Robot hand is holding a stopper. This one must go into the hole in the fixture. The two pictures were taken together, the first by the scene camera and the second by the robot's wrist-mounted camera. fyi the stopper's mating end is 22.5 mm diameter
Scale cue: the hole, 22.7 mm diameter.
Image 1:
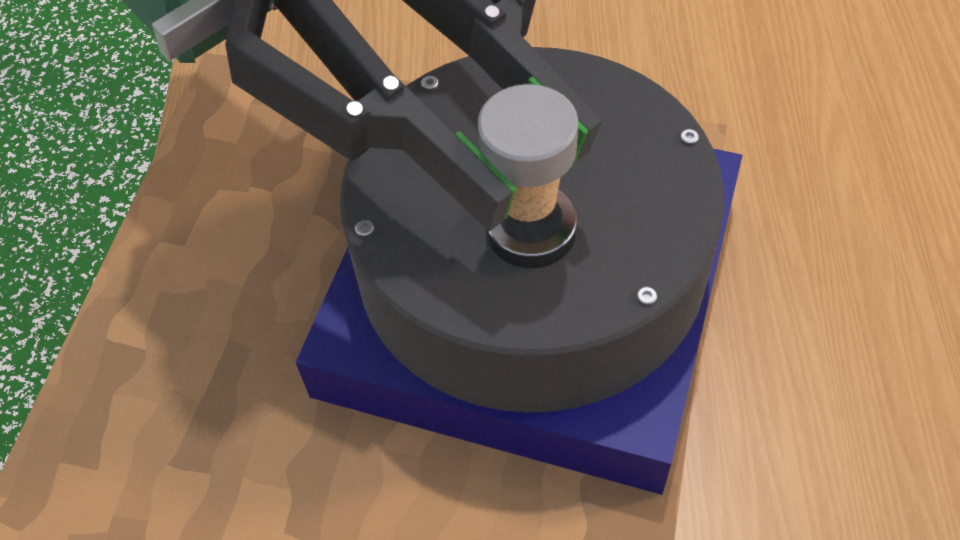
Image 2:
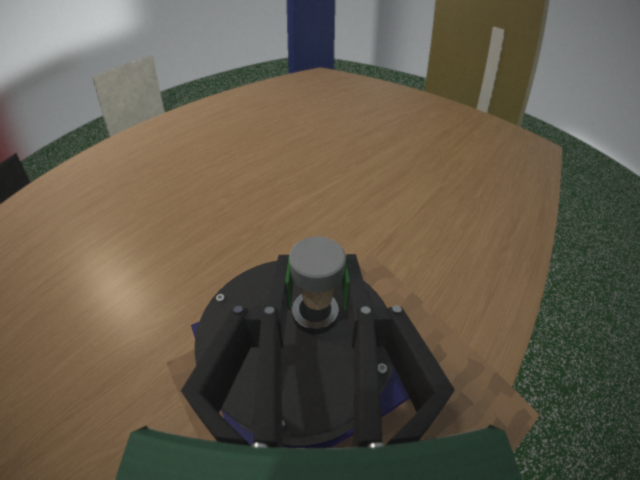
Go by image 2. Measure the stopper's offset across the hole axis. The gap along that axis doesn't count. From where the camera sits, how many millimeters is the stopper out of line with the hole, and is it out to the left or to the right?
1.6 mm, to the right

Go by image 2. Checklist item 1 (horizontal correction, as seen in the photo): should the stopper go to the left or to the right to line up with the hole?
Left

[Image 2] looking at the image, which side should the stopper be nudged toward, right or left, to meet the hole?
left
